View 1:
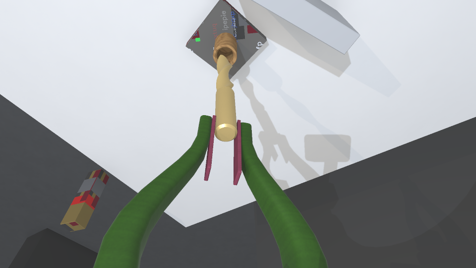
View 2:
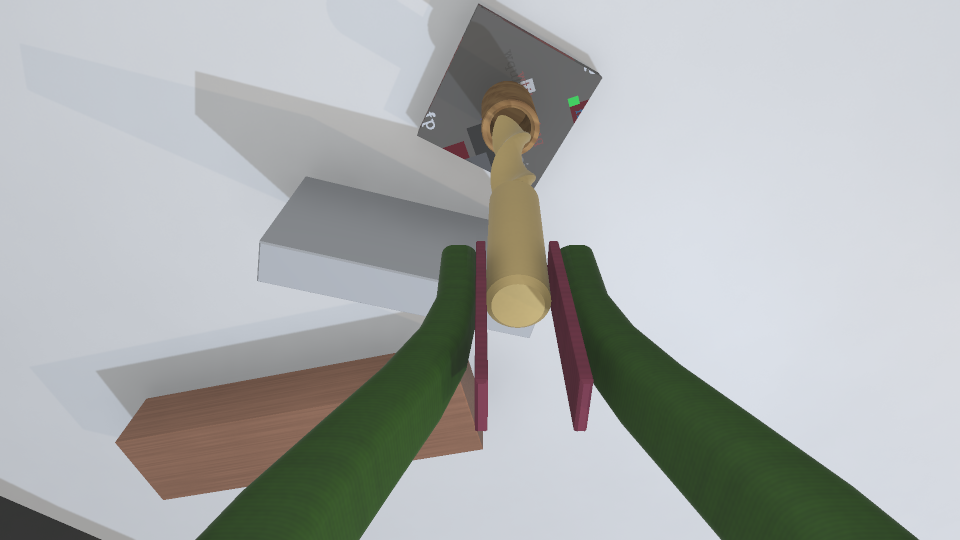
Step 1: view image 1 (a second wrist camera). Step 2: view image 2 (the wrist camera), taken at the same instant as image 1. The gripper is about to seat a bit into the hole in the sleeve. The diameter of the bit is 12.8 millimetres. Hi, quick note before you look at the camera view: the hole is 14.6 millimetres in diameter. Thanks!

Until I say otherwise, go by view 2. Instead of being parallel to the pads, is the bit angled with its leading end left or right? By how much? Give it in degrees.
Right, 2°

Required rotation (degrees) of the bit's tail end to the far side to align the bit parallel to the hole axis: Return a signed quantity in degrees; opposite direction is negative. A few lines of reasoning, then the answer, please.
If it were straight, the bit would be seen about 17° from end-on
It's seen about 19° from end-on
Its tail end leans 19 - 17 = 2° to the far side, so its leading end points to the near side
Answer: -2

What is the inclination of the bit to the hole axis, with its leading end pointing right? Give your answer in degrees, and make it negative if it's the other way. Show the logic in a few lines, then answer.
Leading end at (511, 129)
50 mm back along its center line: (513, 193)
If it were straight, that would be at (520, 186)
The difference has a component of 7.7 px left
At about 3.8 px/mm, that's 7.7 / 3.8 = 2.0 mm
Its tail end leans asin(2.0 / 50) = 2° that way, so its leading end points right
Answer: 2

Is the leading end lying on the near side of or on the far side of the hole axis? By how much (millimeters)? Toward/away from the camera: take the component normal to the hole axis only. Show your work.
View 2: leading end at (511, 129), hole at (510, 129)
View 1: leading end at (224, 61), hole at (225, 56)
Let g be the gap along the axis, d the offset away from view 2's camera, and s the offset to the right in view 2
s ≈ 0.2 mm
In view 2 it looks 0.0 mm out along the axis: 0.3 g + 0.95 d = 0.0
In view 1 it looks 3.7 mm out along the axis: 0.41 g - 0.91 d + 0.05 s = 3.7
Solving: g = 5.3 mm, d = -1.7 mm
Answer: Near side, 1.7 mm
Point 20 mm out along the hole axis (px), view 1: (224, 67)
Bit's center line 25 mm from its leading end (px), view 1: (224, 74)
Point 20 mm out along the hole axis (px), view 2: (513, 148)
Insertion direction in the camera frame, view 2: [0.00, -0.52, 0.85]
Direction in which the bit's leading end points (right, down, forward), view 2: [0.03, -0.55, 0.83]
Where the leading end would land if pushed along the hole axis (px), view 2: (510, 124)
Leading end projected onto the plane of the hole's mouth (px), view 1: (224, 58)

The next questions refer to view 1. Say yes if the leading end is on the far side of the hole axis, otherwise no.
Yes

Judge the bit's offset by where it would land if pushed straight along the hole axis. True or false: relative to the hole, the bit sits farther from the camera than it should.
True
